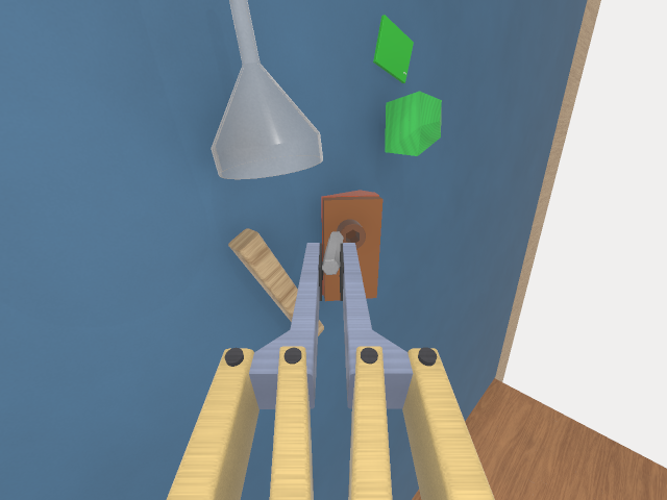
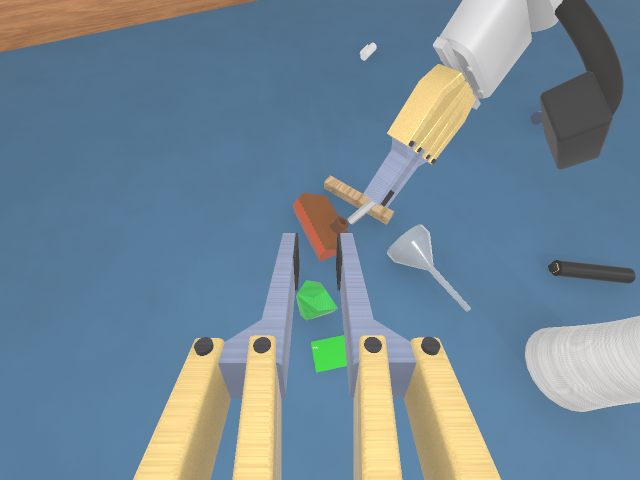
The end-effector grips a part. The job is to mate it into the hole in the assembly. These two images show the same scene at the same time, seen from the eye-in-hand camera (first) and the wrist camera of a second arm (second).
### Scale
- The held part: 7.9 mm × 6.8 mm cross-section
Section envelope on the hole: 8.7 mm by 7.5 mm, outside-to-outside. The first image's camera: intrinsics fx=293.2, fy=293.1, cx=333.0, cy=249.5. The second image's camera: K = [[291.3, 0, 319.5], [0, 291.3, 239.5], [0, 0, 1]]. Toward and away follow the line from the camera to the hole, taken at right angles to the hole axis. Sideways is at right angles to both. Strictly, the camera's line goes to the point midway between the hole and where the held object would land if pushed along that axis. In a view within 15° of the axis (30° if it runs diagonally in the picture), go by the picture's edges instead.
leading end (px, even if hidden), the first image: (336, 237)
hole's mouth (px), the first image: (352, 237)
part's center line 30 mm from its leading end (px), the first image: (332, 258)
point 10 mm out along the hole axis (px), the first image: (356, 243)
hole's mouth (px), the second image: (342, 221)
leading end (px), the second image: (349, 221)
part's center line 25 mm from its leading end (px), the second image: (369, 205)
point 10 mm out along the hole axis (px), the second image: (349, 214)
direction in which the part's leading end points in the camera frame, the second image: [-0.69, 0.59, 0.43]
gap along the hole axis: 0.8 mm
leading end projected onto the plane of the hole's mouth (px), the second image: (349, 222)
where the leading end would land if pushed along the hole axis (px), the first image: (335, 237)

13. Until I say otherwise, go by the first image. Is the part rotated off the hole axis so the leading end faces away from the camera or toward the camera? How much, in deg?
away, 5.4°

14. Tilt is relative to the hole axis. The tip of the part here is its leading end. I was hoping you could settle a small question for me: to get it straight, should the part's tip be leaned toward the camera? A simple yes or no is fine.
Yes

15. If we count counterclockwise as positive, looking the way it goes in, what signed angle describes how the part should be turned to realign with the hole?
23.5°

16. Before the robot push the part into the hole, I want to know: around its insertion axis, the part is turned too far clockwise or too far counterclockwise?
Too far clockwise

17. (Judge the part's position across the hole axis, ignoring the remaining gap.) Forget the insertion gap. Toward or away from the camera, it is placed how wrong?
Too much toward the camera

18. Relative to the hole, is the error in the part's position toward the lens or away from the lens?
Toward the lens

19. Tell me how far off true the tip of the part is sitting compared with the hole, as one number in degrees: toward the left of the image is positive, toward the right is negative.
-10.1°

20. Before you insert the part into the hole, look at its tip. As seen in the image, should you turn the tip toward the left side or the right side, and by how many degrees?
The left side, 10.1 degrees

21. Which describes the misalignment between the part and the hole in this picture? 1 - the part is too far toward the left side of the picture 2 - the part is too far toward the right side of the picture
1

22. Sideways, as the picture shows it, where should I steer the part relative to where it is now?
Further right

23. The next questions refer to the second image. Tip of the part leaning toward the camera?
Yes

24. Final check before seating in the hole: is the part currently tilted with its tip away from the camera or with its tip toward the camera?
It is tilted with its tip 9.9° toward the camera.

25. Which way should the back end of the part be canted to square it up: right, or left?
It should be canted left.

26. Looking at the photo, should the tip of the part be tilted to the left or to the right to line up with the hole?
To the right.
